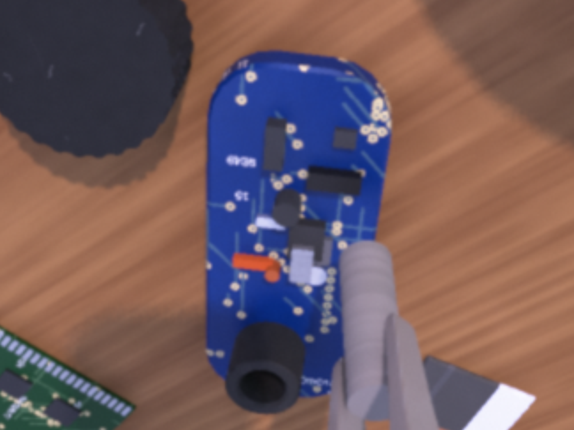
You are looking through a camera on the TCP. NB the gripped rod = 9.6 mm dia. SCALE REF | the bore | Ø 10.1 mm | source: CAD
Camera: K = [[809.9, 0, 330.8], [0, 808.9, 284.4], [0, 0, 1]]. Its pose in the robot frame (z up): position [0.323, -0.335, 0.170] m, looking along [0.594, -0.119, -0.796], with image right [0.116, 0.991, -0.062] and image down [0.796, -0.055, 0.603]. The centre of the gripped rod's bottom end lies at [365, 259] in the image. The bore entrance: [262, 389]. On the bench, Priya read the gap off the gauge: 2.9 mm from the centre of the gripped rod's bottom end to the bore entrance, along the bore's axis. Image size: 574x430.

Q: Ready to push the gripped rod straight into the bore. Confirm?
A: Not yet. Tilt the gripped rod's back end 6° left and 8° to the near side, pivoting on its tip. Move the gripped rod 16.9 mm left and 39.1 mm to the far side. Then guide it straight in.

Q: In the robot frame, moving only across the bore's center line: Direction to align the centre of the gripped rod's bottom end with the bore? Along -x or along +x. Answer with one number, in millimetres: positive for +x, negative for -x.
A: 34.3

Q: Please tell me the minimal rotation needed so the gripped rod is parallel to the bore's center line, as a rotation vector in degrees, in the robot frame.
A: [4, -10, 0]

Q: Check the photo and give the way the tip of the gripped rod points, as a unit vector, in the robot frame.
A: [-0.17, -0.08, -0.98]

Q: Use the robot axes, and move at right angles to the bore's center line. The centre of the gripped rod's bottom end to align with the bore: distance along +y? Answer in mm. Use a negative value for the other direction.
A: -25.3

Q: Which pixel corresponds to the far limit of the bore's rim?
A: [260, 405]

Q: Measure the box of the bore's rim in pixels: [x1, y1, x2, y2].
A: [239, 371, 285, 405]

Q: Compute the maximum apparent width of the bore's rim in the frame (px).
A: 47

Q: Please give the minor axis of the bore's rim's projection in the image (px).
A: 33

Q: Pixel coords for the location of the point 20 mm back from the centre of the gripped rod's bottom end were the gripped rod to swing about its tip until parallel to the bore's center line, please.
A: [361, 330]

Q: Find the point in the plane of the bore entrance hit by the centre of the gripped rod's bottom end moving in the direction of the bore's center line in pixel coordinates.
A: [365, 251]
